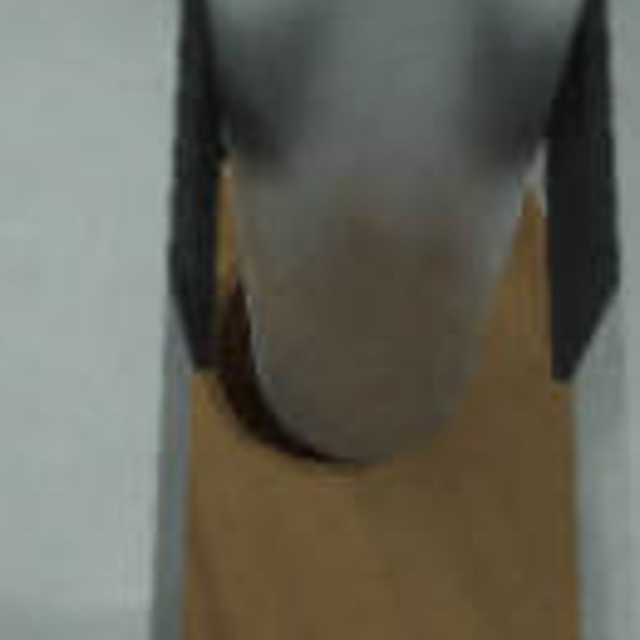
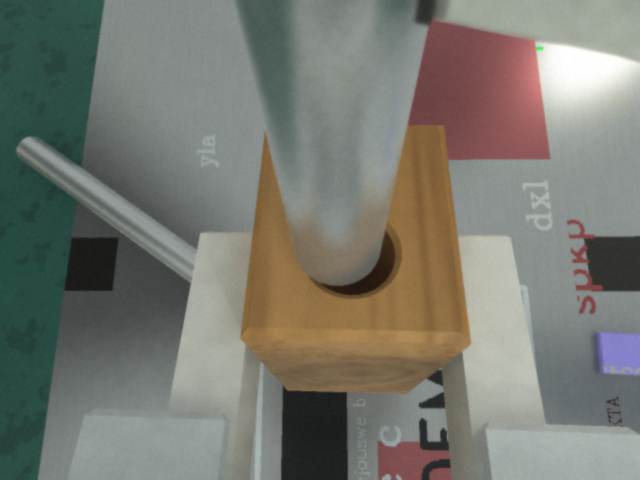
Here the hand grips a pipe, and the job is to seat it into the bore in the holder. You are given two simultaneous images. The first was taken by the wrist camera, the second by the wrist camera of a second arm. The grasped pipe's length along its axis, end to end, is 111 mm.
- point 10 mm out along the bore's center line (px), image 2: (353,219)
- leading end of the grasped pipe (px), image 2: (337,244)
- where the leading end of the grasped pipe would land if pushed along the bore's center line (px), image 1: (363,350)
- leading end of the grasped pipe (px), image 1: (363,349)
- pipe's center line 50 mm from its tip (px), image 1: (385,60)
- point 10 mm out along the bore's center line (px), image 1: (324,308)
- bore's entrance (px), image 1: (324,347)
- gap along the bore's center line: 0 mm
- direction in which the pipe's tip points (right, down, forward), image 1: [0.06, 0.43, 0.90]
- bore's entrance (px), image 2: (351,250)
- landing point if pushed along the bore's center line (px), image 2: (337,245)

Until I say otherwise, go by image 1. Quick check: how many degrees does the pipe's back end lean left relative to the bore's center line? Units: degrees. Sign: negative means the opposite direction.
-0.1

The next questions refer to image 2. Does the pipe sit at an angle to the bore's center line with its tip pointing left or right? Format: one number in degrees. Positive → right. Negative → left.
0.2
